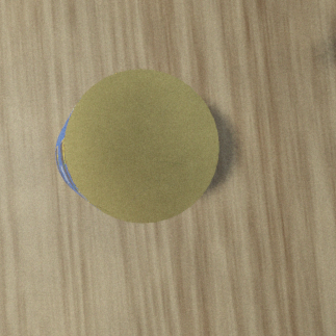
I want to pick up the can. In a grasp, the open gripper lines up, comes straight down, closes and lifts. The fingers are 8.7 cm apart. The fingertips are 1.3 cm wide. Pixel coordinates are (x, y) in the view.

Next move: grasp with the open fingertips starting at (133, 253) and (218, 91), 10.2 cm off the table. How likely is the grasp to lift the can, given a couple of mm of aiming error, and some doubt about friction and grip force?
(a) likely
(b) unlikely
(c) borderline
c
